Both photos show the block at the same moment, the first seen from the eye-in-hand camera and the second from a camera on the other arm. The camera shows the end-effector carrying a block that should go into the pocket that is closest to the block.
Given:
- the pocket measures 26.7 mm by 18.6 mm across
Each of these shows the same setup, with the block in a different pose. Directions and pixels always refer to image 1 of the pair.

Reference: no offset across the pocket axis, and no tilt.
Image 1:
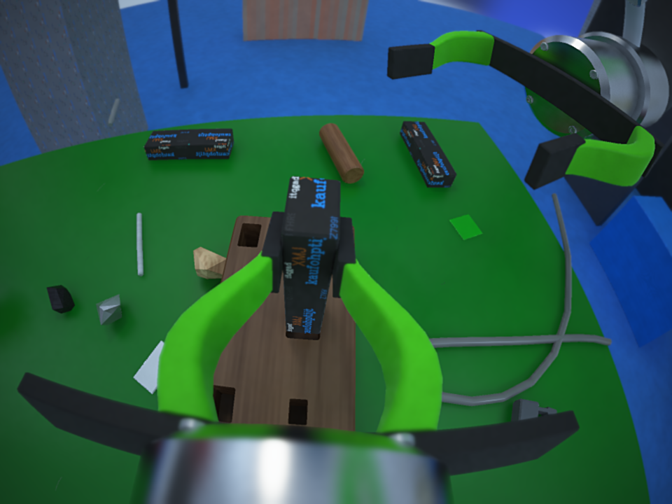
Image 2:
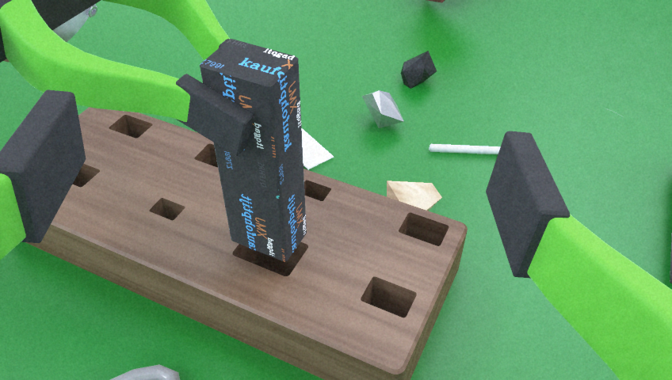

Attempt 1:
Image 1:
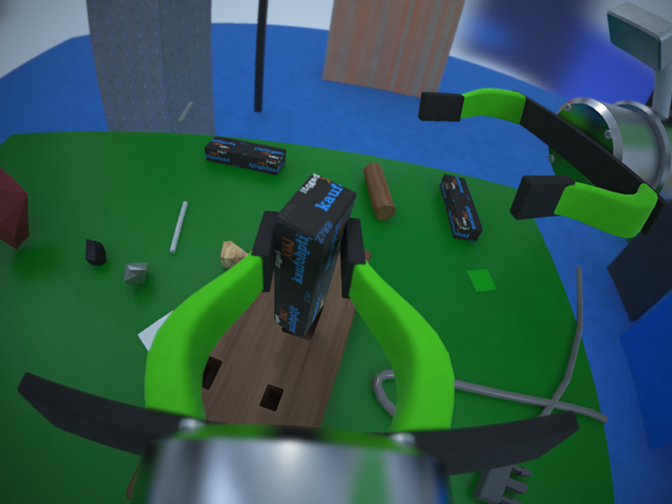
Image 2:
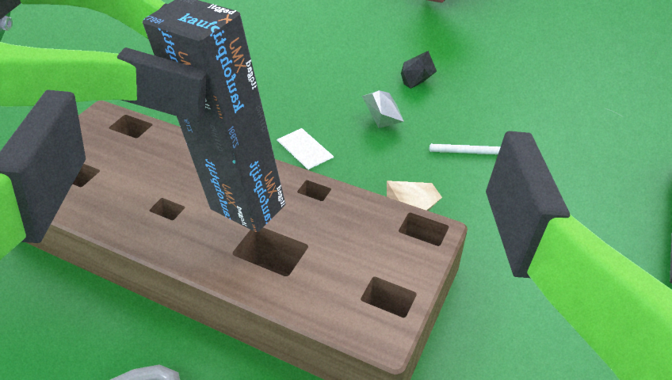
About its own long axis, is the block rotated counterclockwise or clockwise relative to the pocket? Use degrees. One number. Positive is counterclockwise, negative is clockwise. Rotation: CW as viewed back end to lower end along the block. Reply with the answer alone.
-10

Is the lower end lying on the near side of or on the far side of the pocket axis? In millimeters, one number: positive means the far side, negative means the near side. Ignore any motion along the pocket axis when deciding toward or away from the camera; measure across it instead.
-8.3

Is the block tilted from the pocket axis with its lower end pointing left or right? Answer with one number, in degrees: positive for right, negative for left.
-1

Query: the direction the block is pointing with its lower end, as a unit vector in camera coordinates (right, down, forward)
[-0.15, 0.56, 0.81]

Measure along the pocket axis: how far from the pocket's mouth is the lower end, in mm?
21.0 mm

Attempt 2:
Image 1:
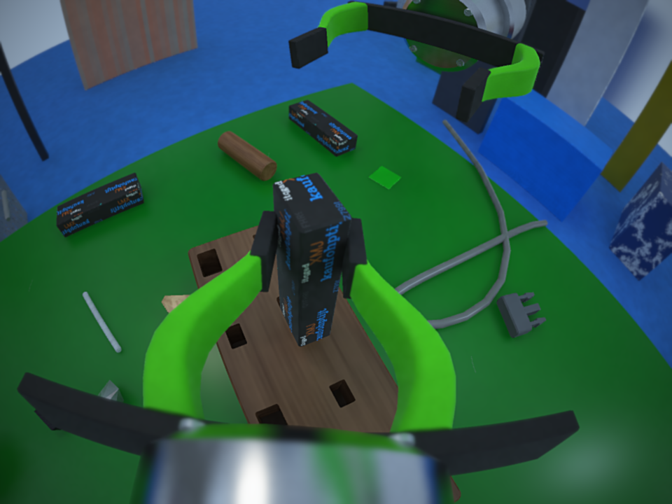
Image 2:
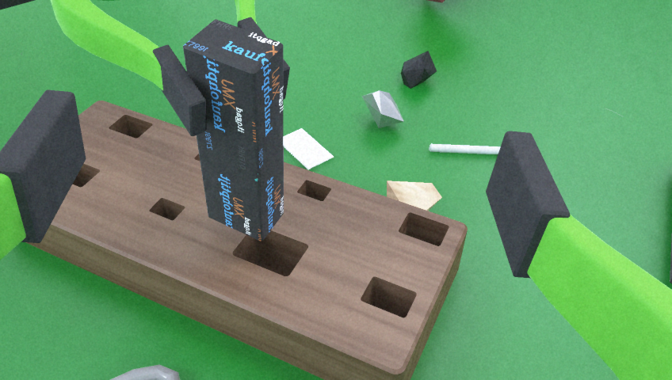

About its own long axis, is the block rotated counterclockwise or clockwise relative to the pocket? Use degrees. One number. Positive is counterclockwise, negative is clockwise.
-1

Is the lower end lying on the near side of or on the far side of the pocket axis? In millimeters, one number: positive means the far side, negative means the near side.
-11.7

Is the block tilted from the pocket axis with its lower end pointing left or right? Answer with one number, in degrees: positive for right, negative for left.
0

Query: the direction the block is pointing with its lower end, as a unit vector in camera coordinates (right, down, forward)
[-0.09, 0.64, 0.76]

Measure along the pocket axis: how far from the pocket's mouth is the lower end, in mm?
12.8 mm
